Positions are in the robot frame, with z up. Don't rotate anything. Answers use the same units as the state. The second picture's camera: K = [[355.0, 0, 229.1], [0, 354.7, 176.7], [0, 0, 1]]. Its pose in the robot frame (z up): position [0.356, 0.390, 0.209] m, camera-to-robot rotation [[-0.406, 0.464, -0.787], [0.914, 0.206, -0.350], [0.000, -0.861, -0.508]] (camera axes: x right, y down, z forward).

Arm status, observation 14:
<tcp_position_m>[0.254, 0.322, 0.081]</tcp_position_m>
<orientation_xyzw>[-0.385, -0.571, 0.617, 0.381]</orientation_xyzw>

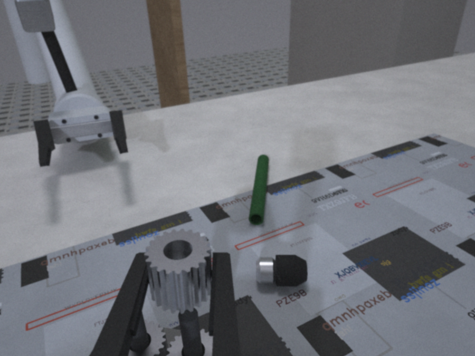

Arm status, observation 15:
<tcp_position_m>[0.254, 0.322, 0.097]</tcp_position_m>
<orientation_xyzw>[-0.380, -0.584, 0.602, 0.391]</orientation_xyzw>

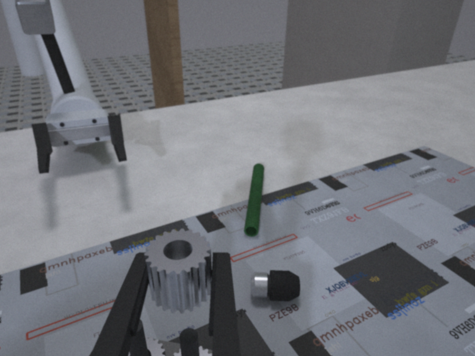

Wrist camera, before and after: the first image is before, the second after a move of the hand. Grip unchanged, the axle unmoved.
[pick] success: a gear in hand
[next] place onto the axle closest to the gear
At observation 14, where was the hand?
[0.254, 0.322, 0.081]

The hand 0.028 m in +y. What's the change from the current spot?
[0.000, 0.028, 0.000]

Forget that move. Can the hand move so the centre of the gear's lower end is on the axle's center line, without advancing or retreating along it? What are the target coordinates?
[0.253, 0.323, 0.097]

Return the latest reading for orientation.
[-0.380, -0.584, 0.602, 0.391]
